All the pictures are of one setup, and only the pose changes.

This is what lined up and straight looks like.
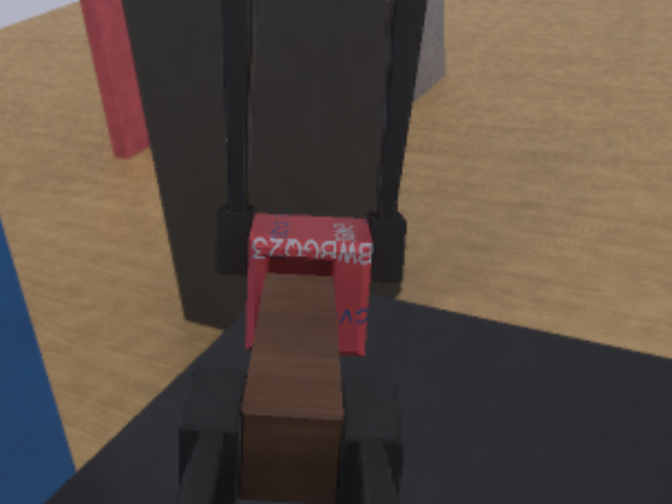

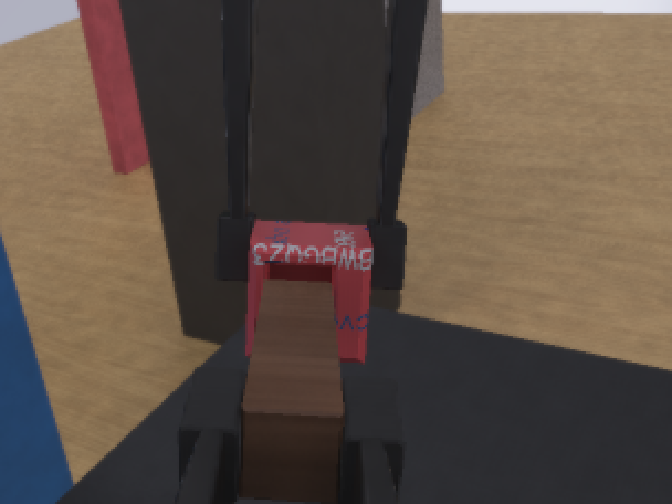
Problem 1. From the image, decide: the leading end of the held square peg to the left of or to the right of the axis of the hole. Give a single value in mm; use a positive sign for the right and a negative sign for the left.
-0.5

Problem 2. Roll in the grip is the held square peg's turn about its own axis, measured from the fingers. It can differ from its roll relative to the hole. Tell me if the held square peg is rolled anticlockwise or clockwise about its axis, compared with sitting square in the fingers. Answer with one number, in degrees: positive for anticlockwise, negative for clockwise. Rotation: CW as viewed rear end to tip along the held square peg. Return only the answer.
0

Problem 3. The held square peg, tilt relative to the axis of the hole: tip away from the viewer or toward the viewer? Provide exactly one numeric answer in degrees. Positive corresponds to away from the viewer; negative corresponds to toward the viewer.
1

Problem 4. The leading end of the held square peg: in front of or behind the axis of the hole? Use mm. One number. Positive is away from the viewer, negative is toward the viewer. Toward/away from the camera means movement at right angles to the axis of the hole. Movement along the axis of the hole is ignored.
0.4

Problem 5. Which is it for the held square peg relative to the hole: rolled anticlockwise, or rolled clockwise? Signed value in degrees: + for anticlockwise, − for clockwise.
0
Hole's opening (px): (298, 299)
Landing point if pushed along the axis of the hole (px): (297, 300)
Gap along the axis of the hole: 8.9 mm

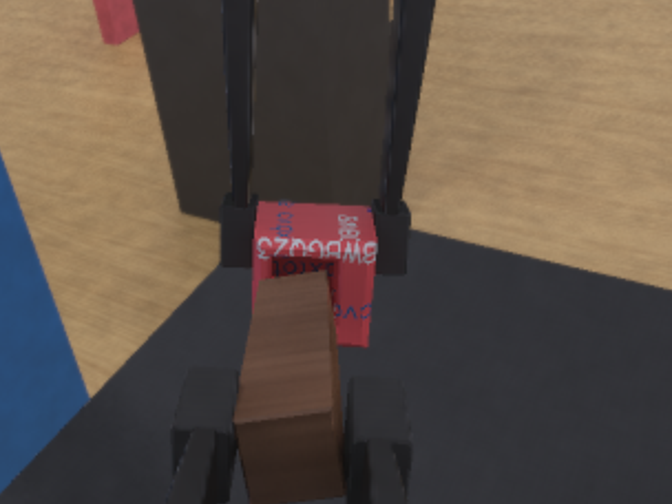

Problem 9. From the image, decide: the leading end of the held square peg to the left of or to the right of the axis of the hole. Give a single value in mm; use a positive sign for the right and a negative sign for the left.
-1.3

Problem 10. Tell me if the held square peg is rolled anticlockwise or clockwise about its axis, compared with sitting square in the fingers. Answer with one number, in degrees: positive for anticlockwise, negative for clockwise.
12

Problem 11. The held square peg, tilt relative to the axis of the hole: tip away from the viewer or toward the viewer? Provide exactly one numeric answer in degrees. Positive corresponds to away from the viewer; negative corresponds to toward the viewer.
8

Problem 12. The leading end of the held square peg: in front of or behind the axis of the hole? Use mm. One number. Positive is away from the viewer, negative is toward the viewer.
-1.8

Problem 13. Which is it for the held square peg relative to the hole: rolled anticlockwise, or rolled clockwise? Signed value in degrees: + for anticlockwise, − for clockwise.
12
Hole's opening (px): (303, 290)
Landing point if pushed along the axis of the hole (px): (298, 284)
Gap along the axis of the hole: 11.5 mm

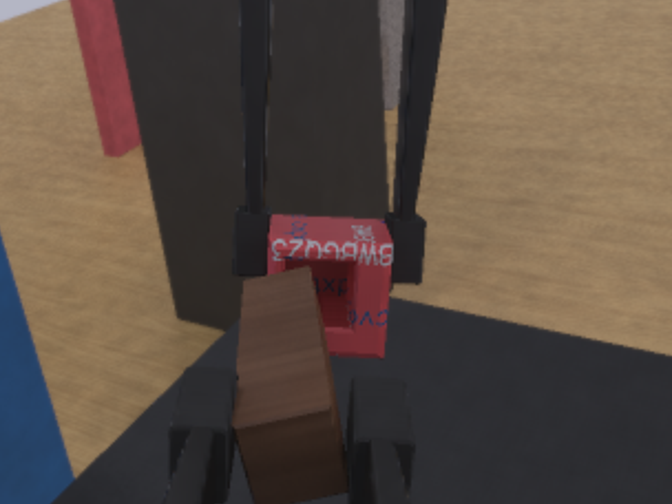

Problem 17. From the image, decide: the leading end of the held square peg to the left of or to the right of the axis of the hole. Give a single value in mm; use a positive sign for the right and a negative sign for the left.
-8.9

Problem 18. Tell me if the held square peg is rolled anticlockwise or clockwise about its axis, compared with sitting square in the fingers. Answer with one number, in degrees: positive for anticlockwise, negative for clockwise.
16

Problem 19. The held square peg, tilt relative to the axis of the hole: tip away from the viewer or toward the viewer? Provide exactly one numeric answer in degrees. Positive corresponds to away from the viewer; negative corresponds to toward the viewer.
0

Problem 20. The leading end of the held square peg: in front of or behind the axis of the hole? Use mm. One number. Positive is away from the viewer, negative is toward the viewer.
-0.6

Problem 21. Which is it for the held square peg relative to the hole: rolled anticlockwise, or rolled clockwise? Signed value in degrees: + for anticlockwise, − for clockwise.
16
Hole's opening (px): (318, 295)
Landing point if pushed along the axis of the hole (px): (284, 293)
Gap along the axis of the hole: 7.7 mm

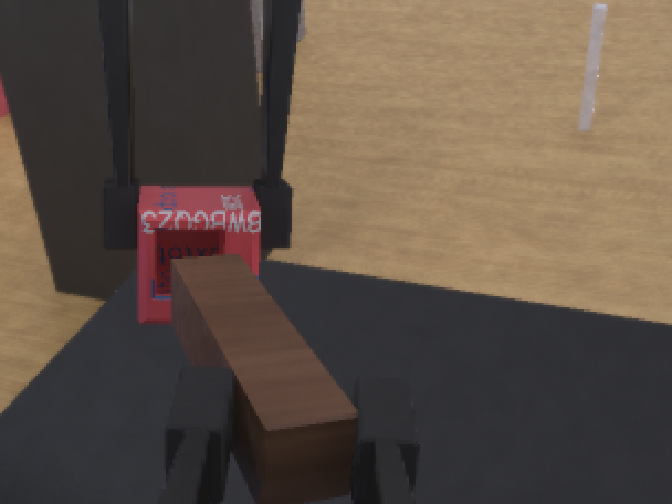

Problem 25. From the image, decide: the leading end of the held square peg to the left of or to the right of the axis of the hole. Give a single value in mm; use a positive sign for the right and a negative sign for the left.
3.2

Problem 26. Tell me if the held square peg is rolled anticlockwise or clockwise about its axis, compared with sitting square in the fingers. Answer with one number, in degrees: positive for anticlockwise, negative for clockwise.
-1

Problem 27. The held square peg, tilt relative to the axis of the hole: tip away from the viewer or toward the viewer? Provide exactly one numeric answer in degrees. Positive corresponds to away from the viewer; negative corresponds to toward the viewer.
-4

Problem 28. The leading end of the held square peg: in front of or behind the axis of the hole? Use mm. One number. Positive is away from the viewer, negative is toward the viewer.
0.6

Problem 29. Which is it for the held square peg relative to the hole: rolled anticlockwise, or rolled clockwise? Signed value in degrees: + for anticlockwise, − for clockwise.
0
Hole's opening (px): (190, 264)
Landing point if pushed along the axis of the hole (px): (202, 265)
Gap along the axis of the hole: 15.3 mm

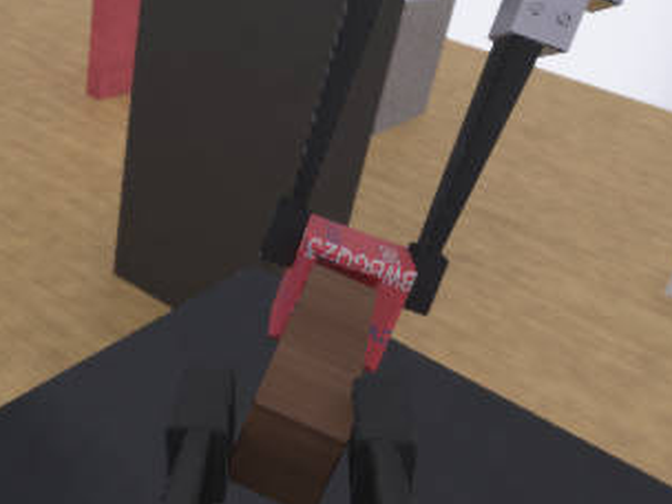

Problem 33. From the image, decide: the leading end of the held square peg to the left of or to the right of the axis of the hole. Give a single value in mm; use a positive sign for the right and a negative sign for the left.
-0.8

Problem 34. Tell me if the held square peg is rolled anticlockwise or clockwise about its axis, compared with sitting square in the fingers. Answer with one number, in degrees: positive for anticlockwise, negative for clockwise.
-19

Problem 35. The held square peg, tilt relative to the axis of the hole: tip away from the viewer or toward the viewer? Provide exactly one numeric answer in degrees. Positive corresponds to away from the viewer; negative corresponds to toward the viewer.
0

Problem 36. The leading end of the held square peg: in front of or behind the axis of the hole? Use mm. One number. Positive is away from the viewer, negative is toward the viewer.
-6.4

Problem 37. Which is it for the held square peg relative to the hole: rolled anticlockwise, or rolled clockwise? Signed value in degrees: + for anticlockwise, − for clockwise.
-2
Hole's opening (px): (336, 299)
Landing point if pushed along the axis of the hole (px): (331, 278)
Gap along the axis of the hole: 21.0 mm

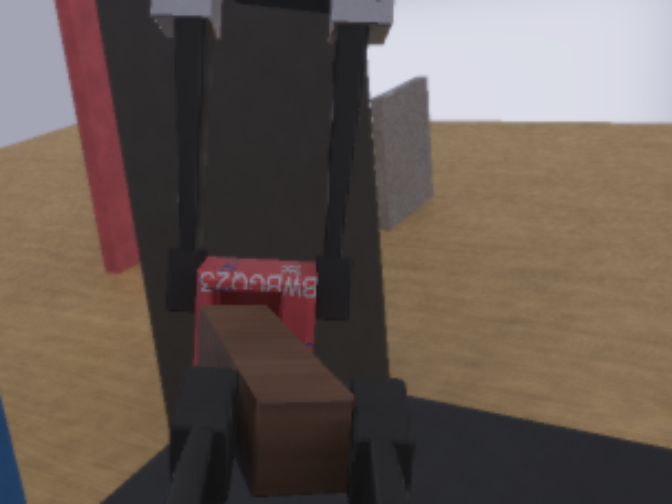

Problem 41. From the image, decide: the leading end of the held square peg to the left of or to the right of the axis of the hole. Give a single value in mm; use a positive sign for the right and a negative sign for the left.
-2.5

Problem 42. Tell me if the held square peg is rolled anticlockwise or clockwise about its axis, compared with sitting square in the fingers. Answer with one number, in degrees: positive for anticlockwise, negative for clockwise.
0

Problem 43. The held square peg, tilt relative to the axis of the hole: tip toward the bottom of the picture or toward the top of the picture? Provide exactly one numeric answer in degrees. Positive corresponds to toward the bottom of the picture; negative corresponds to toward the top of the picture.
-1

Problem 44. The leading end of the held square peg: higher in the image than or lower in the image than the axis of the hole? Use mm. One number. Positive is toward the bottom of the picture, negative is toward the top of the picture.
-0.2

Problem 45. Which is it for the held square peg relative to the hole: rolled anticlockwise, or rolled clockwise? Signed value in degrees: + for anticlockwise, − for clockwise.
0
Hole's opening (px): (244, 326)
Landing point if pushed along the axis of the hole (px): (235, 325)

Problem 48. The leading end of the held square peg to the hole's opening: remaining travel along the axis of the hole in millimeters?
Hard to tell when looking along the axis: about 0 to 17 mm. A side view would settle it.

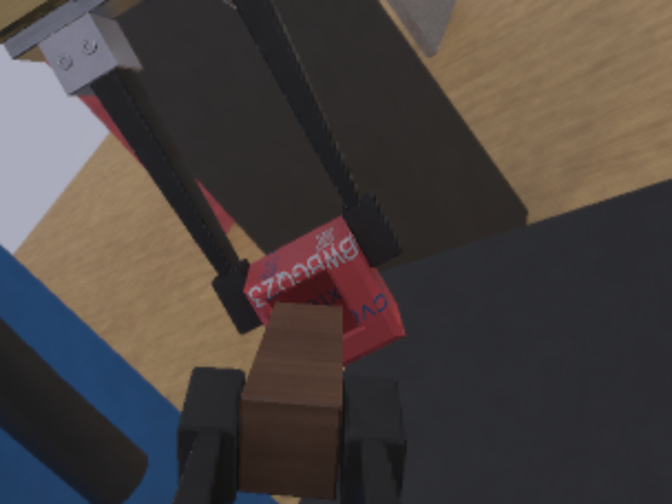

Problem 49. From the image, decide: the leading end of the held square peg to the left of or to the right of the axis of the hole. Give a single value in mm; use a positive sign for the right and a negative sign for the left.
-1.5

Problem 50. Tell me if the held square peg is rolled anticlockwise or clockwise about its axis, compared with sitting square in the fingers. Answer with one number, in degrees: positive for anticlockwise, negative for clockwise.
0

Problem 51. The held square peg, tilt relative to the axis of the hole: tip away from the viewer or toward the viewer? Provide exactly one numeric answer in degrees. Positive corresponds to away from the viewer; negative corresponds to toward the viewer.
8

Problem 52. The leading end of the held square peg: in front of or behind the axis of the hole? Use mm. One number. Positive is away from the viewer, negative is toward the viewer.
0.8

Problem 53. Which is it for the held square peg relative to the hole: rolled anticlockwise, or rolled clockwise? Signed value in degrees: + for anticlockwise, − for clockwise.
-32
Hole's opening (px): (313, 315)
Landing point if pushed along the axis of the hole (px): (307, 318)
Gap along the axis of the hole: 12.8 mm
